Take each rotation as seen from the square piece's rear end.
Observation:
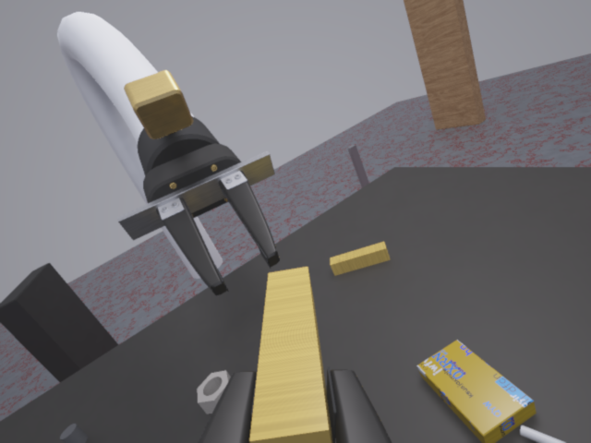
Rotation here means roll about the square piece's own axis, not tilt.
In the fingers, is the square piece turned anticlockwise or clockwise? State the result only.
anticlockwise
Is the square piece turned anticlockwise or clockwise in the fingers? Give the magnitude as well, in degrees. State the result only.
9.4° anticlockwise
